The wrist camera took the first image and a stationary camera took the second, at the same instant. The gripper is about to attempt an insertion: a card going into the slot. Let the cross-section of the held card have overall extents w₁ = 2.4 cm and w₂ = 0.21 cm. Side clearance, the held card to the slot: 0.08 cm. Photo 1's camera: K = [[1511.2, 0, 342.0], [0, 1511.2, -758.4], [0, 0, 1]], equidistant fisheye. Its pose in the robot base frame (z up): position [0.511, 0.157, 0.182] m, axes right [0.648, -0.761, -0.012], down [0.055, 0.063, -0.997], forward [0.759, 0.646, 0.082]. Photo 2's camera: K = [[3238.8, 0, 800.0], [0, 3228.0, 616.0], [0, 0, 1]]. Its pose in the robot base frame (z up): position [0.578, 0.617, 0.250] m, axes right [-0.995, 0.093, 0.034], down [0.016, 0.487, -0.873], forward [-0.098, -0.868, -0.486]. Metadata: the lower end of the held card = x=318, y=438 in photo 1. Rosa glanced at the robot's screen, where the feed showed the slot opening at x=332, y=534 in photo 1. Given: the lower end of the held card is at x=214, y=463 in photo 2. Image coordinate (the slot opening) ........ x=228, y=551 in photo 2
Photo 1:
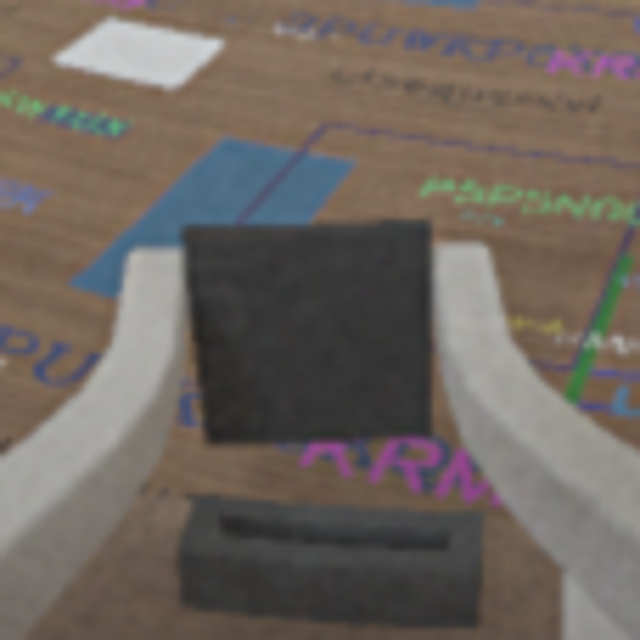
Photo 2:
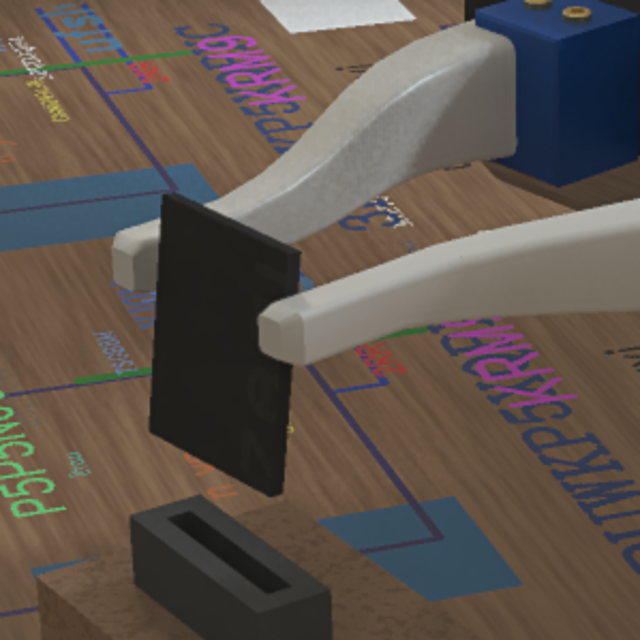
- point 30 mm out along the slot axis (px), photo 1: x=328, y=338
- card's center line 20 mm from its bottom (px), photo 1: x=310, y=313
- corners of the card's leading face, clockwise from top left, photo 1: x=205, y=433, x=431, y=425, x=432, y=438, x=205, y=446
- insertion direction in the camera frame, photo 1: [0.01, 1.00, -0.08]
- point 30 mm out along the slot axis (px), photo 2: x=215, y=338
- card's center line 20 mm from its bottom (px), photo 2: x=224, y=314
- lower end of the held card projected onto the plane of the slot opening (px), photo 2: x=220, y=560
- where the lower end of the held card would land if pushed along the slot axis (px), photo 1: x=321, y=522
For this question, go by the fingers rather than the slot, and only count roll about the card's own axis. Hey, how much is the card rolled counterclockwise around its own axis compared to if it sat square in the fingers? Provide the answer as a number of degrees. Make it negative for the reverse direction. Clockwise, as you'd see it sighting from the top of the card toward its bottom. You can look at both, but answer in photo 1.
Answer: 0.1
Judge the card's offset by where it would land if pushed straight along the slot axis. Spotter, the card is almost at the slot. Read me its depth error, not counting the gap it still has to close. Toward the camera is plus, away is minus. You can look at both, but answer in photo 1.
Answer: -2.2 mm
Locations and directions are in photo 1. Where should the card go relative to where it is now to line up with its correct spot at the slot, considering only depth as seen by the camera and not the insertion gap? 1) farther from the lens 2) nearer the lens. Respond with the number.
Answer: 2
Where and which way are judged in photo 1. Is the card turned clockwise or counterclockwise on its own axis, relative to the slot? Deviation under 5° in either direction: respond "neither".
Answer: counterclockwise
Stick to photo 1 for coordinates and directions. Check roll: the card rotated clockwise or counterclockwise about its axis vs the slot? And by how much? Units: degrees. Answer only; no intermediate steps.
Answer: 8.6° counterclockwise
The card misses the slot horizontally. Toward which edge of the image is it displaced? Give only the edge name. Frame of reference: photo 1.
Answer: left
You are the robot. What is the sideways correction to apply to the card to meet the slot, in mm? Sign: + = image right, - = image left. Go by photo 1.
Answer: +1.2 mm
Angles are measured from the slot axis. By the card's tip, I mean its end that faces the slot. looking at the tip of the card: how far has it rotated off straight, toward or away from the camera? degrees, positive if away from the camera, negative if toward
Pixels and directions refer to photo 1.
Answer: +7.2°
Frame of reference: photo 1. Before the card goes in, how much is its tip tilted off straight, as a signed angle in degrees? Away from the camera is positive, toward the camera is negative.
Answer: +7.2°
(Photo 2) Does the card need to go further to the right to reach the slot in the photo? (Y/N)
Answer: Y
